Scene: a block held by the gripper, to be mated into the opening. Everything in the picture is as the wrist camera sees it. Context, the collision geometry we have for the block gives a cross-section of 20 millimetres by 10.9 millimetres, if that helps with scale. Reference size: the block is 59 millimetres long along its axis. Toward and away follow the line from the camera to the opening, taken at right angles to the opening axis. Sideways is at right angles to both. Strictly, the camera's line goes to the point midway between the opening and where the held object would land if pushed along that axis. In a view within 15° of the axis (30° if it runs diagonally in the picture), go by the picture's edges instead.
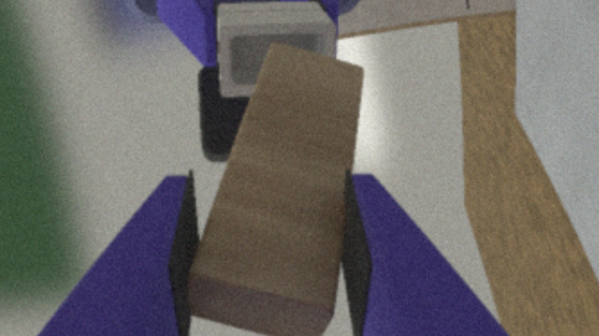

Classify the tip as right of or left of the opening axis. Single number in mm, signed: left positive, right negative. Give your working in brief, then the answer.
Tip at [312, 73], opening at [277, 59]
Gap along the axis ≈ 12.1 mm
Pushed straight in, it lands at [304, 56]
Its miss has a component of 25.4 px right
Scale that way ≈ 4.4 px/mm
Offset = 25.4 / 4.4 = 5.8 mm
So: -5.8
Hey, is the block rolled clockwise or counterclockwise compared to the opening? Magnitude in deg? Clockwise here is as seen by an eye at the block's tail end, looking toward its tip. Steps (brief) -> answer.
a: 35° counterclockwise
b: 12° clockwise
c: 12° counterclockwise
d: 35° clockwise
Across its tip, its midline runs from [266, 61] to [358, 87]
Matched to the opening, that would run from [265, 69] to [360, 79]
So it's rolled about 12° clockwise
So: b
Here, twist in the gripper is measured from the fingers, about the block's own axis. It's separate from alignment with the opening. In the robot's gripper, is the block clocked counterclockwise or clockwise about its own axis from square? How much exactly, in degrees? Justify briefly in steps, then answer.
Across its tip, its midline runs from [266, 61] to [358, 87]
Square in the fingers, that would run from [265, 68] to [360, 79]
So it's rolled about 11° clockwise
So: 11° clockwise
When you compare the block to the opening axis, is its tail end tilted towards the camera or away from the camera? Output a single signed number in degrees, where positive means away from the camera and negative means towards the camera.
7
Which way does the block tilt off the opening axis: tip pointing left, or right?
Right
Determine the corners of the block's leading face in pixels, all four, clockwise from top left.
[271, 39], [366, 66], [351, 106], [261, 81]
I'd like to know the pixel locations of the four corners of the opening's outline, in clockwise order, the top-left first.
[230, 36], [324, 33], [322, 82], [231, 86]
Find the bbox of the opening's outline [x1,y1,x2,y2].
[230, 33, 324, 86]
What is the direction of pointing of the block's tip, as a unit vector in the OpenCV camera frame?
[0.16, -0.76, 0.63]
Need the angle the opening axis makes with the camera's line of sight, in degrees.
19
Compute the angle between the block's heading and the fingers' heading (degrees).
18
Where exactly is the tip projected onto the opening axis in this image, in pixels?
[284, 77]
